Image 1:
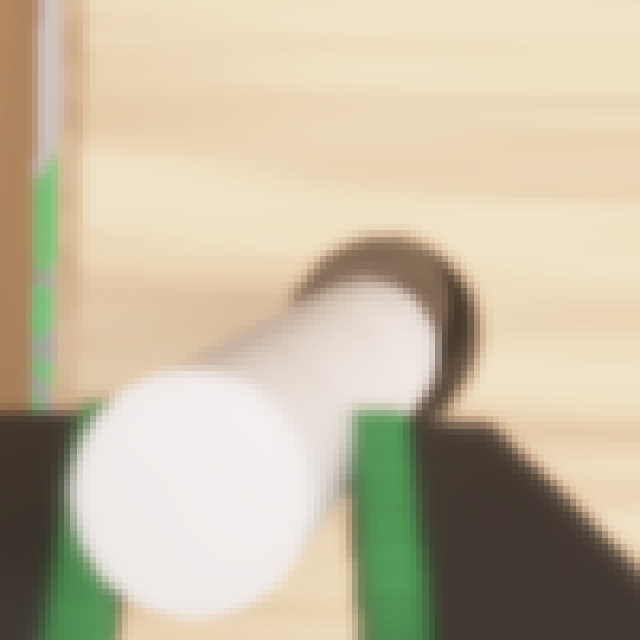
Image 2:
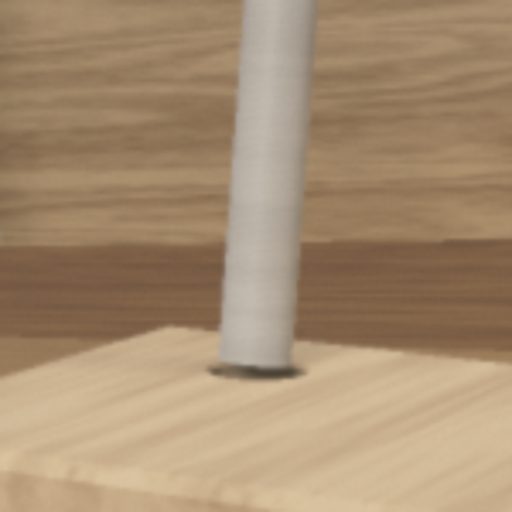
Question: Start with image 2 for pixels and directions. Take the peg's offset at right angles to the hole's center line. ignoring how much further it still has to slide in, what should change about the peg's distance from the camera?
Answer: make it closer
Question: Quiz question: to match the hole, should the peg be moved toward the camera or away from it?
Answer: Toward it
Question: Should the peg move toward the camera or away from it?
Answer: toward
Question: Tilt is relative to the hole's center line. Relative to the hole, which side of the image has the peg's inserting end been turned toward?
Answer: Left
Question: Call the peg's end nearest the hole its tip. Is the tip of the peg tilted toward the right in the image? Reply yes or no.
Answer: no
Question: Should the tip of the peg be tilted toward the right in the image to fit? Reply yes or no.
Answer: yes
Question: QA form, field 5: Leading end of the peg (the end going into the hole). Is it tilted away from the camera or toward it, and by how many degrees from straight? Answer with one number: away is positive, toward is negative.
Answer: -5°
